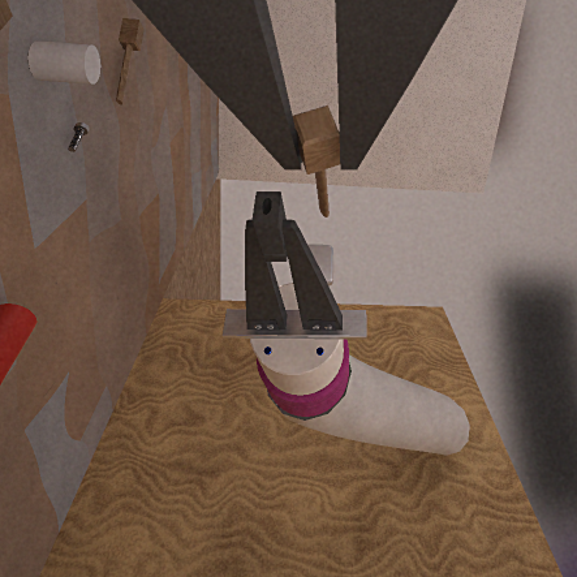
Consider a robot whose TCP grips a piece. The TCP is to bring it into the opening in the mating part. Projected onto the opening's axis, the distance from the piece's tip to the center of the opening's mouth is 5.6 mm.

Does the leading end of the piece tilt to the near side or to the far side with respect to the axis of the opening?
Far side
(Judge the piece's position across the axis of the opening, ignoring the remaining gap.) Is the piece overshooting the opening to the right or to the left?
right
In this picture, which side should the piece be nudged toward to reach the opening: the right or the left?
It should be nudged toward the left.
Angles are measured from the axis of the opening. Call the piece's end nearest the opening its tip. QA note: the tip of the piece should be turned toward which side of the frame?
Left
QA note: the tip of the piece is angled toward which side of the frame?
Right
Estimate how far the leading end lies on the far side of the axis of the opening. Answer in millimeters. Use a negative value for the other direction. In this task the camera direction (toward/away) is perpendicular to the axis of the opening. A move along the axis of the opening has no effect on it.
-10.1
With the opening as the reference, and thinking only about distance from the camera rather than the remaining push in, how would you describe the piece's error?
Closer to the camera than the target
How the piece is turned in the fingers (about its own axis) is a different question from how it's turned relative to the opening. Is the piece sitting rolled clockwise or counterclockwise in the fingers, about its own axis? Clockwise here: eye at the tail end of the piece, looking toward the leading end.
Counterclockwise
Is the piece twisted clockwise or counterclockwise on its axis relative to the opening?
Counterclockwise
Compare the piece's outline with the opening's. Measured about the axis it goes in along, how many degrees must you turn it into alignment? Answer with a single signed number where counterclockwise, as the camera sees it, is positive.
-20 degrees
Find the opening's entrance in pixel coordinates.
[266, 206]
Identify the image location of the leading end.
[324, 208]
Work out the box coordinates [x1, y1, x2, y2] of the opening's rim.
[261, 197, 271, 214]
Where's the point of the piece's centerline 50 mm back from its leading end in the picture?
[317, 147]
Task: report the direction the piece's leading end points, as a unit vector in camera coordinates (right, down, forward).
[0.02, 0.46, 0.89]
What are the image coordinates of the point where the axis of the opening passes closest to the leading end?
[265, 198]
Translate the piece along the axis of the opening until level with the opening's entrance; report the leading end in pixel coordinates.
[324, 215]
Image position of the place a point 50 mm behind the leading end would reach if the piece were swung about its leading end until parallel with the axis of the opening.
[317, 126]
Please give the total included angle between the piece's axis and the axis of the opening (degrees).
10°
